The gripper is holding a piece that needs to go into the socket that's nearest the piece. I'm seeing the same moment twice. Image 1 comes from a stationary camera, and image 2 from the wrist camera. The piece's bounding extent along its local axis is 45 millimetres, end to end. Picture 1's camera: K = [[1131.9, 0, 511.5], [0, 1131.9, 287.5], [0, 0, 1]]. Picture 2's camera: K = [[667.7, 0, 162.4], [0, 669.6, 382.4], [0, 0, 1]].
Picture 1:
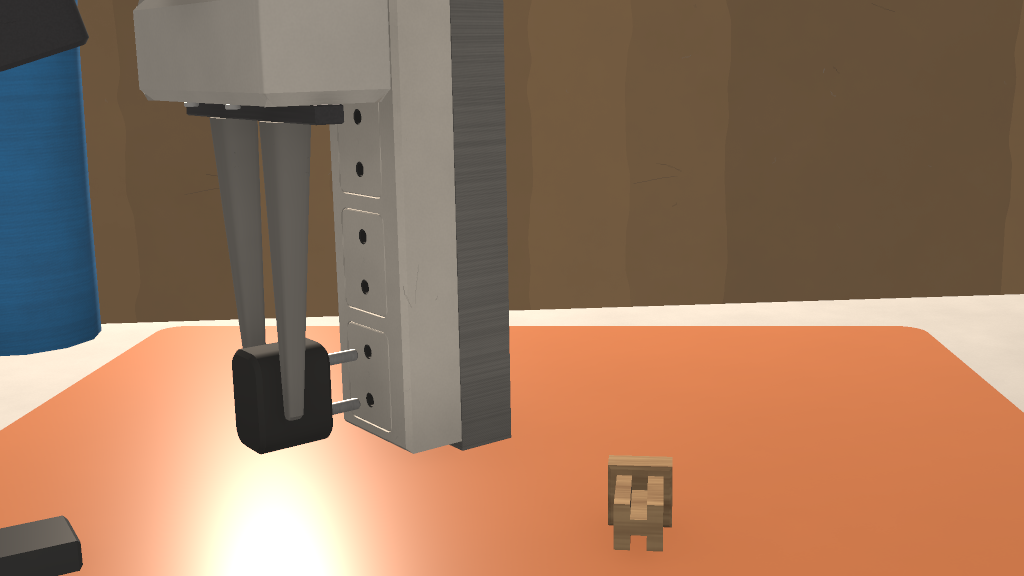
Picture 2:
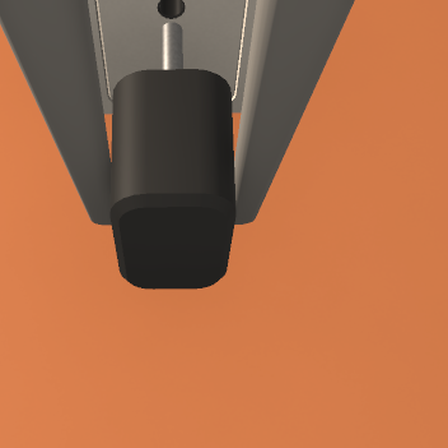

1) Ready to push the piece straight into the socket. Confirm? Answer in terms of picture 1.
Yes. It's lined up and straight, so push it straight in.
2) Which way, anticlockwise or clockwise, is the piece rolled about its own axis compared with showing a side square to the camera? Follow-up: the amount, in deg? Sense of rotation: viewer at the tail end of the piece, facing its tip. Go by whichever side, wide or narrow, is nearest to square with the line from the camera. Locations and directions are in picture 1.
Clockwise, 18.1°
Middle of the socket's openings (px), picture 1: (368, 375)
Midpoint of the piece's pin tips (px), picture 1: (356, 378)
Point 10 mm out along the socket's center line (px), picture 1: (345, 380)
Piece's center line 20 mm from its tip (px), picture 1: (309, 389)
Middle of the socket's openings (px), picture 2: (171, 44)
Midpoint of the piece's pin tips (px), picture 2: (171, 64)
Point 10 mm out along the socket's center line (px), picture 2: (171, 82)
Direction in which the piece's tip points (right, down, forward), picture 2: [0.00, -0.96, 0.29]
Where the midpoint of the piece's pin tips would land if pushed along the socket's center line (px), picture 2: (171, 44)
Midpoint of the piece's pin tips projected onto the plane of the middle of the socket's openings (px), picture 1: (369, 376)
